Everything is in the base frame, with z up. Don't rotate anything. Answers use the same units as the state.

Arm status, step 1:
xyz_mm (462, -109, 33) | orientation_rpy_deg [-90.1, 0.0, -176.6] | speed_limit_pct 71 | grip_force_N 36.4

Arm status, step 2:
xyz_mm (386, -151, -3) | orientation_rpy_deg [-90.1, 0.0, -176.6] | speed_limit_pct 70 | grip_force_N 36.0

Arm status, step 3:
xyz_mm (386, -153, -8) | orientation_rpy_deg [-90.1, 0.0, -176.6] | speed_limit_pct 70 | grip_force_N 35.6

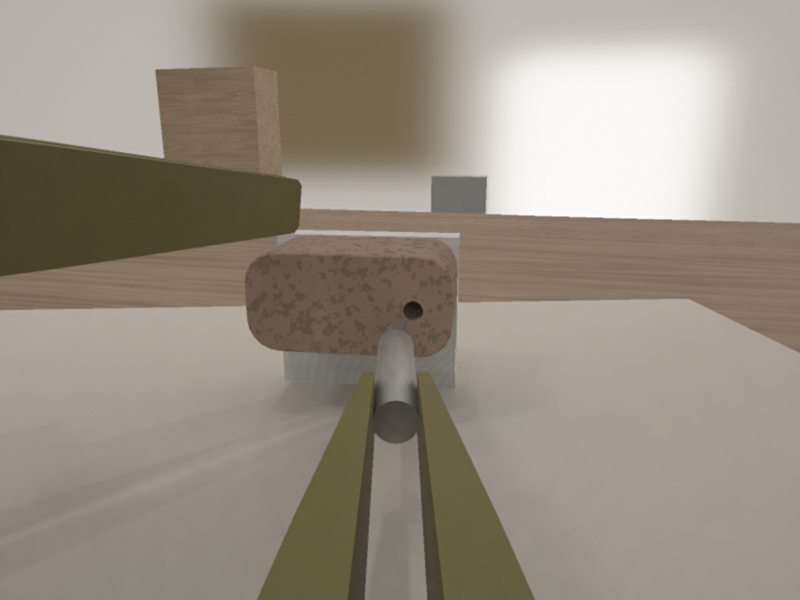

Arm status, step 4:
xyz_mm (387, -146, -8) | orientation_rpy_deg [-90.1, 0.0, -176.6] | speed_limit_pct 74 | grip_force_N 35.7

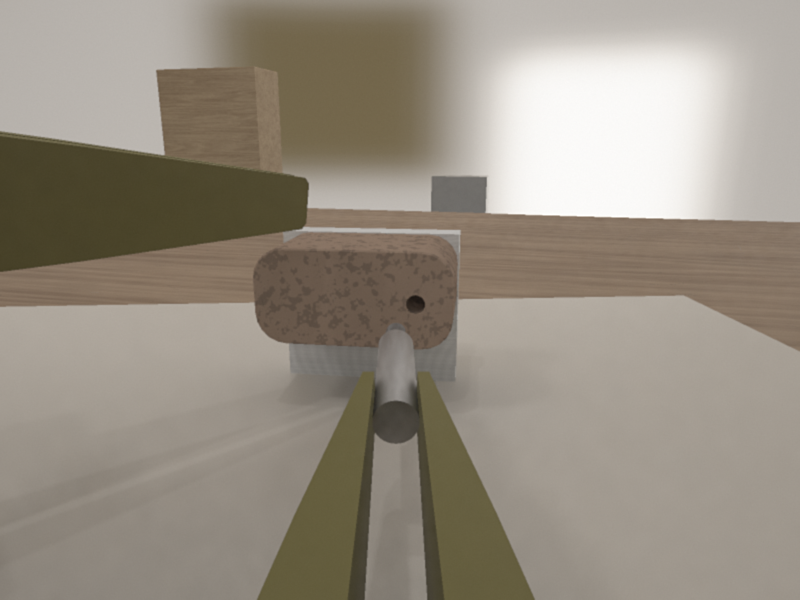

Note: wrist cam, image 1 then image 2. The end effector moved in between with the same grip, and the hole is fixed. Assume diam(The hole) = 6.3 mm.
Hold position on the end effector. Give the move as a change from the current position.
(0, 0, 0)
